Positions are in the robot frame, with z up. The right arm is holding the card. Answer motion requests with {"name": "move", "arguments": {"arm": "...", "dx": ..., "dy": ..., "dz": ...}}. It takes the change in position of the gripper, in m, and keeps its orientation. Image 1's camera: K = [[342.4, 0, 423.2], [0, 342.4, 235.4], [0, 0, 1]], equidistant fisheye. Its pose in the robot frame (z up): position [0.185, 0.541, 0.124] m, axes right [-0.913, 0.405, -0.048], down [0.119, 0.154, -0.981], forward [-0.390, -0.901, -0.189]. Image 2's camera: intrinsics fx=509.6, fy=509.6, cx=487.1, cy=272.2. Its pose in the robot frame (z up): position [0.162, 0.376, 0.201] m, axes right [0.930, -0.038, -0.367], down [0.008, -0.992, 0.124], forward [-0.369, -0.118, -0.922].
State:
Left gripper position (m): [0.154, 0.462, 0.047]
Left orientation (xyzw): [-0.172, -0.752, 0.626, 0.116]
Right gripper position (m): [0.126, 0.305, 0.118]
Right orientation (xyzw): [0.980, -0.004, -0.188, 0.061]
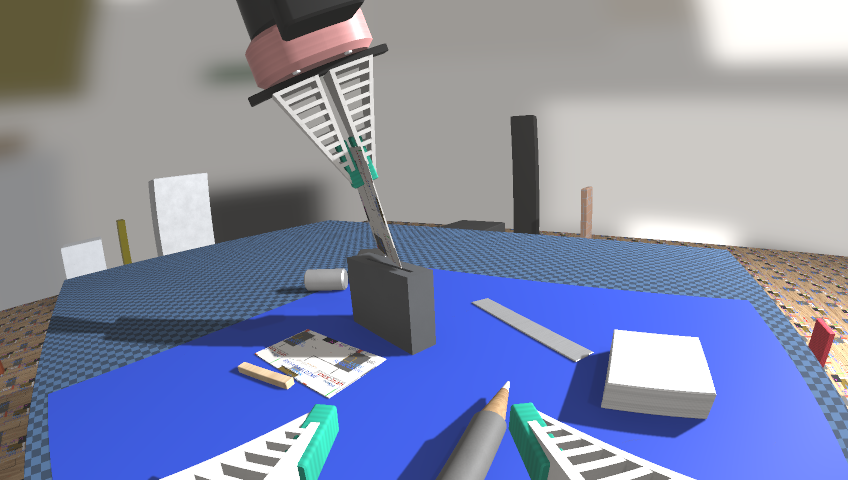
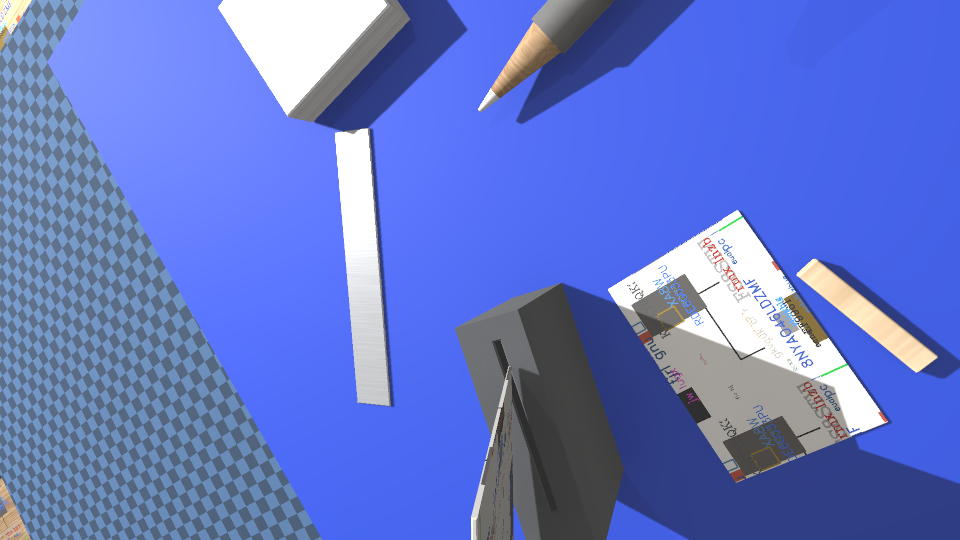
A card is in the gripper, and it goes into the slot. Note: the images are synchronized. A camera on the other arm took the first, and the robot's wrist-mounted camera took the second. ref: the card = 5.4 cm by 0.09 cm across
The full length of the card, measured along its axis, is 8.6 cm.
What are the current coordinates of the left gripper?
[0.154, 0.462, 0.047]
